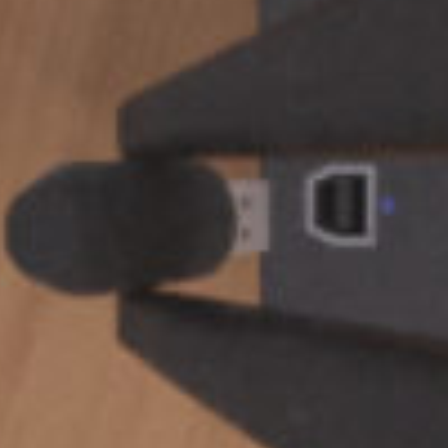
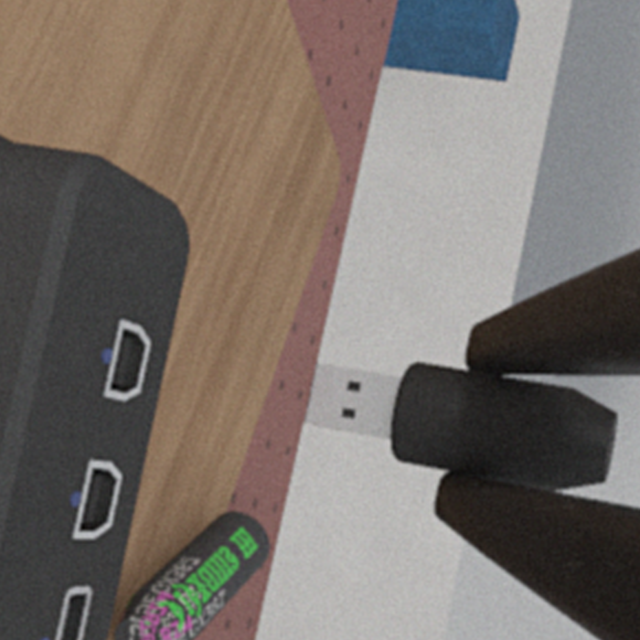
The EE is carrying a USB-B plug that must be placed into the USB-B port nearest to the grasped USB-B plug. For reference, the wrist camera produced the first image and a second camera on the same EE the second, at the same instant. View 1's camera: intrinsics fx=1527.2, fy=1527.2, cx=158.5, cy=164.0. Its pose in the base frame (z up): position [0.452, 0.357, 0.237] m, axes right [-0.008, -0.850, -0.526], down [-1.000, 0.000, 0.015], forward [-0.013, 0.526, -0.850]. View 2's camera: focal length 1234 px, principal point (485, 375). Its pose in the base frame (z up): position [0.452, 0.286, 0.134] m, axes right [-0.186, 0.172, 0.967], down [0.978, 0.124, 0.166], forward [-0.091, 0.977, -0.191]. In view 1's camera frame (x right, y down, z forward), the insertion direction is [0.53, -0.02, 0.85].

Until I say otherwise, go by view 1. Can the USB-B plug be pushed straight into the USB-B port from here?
Yes. It's lined up and straight, so push it straight in.
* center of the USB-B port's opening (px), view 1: (340, 204)
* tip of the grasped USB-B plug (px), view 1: (241, 215)
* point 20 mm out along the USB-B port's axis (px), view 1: (270, 211)
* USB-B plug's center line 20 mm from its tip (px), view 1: (149, 223)
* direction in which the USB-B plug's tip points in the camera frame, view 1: [0.53, -0.02, 0.85]
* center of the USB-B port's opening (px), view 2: (129, 362)
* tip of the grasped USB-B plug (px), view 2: (318, 395)
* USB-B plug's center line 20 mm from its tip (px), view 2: (463, 421)
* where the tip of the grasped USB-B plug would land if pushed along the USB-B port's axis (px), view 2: (128, 361)
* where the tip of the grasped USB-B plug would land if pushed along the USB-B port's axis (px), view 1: (341, 205)
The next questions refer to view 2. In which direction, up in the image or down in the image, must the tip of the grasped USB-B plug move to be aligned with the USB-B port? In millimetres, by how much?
0.1 mm down
